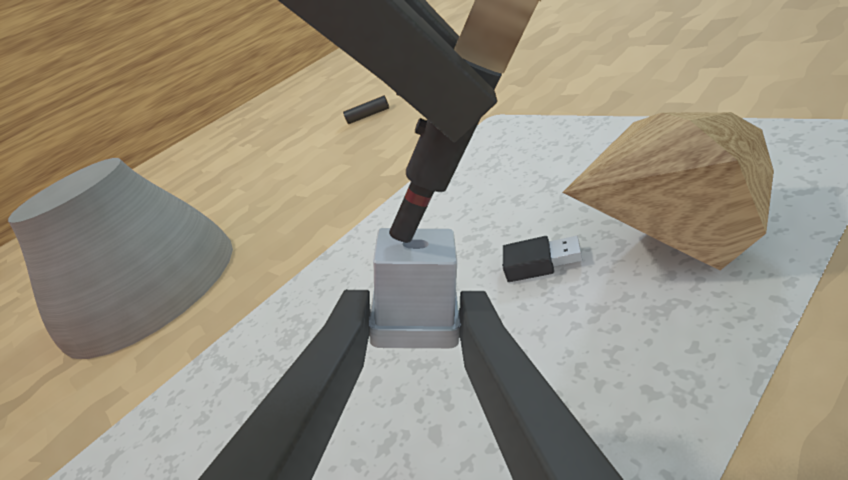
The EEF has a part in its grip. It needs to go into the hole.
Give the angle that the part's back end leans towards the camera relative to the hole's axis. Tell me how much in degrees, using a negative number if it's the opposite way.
8
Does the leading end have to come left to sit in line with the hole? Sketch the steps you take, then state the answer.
Leading end at [400, 236], hole at [415, 243]
Gap along the axis ≈ 2.0 mm
Pushed straight in, it lands at [400, 243]
Its miss has a component of 15.3 px left
Scale that way ≈ 4.08 px/mm
Offset = 15.3 / 4.08 = 3.8 mm
Final answer: No
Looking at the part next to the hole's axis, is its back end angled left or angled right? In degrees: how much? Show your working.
Leading end at [400, 236]
50 mm back along its center line: [489, 39]
If it were straight, that would be at [399, 15]
The difference has a component of 88.5 px right
At about 5.04 px/mm, that's 88.5 / 5.04 = 17.6 mm
Its back end leans asin(17.6 / 50) = 21° that way, so its leading end points left
Final answer: Right, 21 degrees
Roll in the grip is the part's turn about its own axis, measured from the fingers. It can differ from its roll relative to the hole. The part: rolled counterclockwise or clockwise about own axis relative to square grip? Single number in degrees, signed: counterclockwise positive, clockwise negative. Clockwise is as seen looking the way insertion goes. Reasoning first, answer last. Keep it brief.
Across its leading end, its midline runs from [388, 232] to [411, 239]
Square in the fingers, that would run from [388, 232] to [411, 240]
So it's rolled about 1° counterclockwise
Final answer: 1
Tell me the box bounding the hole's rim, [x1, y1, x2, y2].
[402, 239, 428, 248]
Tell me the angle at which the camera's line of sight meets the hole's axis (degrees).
62 degrees
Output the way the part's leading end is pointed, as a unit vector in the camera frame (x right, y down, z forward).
[-0.37, 0.76, 0.53]
